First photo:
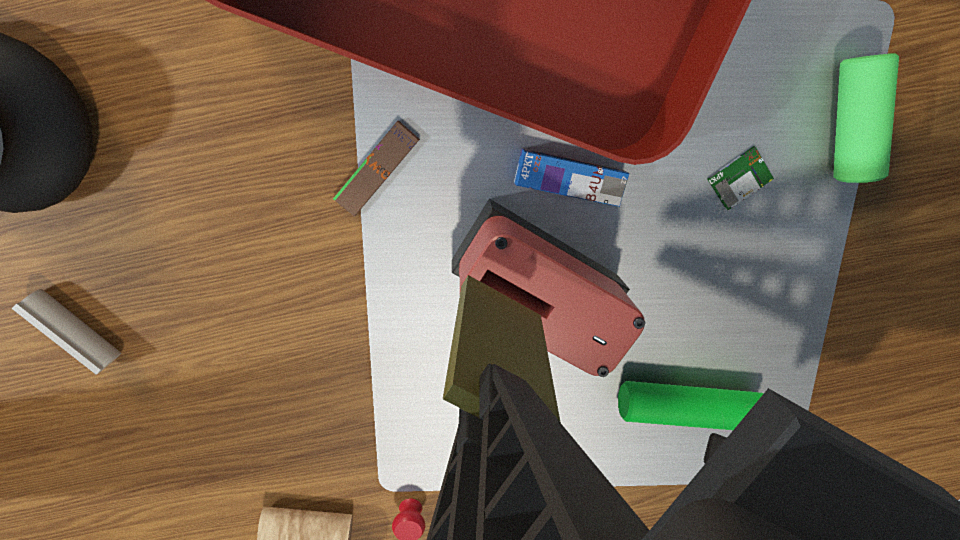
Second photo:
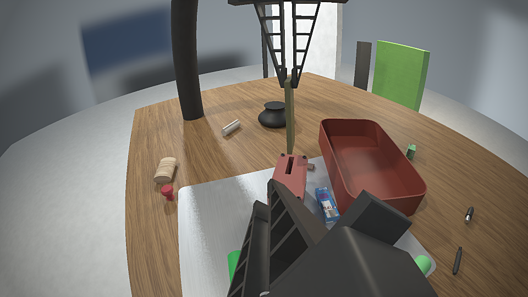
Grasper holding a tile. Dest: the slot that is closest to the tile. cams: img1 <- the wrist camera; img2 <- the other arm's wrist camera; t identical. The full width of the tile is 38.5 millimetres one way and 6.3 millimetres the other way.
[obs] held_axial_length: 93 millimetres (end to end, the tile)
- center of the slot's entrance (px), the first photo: (517, 294)
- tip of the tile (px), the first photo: (501, 300)
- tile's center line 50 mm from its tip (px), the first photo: (502, 352)
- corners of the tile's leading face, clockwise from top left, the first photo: (468, 274), (540, 315), (533, 325), (461, 285)
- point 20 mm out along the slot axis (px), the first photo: (522, 310)
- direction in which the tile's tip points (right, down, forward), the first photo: [0.03, -0.33, 0.94]
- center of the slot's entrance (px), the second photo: (289, 164)
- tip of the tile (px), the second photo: (291, 147)
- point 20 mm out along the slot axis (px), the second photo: (290, 152)
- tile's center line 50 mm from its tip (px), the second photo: (290, 112)
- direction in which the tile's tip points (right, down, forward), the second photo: [0.08, 0.87, 0.49]
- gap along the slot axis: 21.7 mm
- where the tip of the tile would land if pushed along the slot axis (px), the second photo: (290, 160)
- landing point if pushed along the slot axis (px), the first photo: (498, 284)
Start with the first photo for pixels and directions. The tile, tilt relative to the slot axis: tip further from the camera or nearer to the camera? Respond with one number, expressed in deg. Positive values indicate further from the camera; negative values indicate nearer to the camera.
0
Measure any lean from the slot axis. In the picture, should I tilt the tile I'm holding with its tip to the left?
Yes
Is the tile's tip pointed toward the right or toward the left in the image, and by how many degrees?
Toward the right, 4°
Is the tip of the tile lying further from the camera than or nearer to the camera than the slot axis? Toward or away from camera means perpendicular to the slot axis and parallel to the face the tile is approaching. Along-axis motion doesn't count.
nearer
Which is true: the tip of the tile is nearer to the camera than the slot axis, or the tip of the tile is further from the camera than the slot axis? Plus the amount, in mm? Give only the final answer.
nearer, 7.9 mm
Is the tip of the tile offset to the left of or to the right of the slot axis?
left
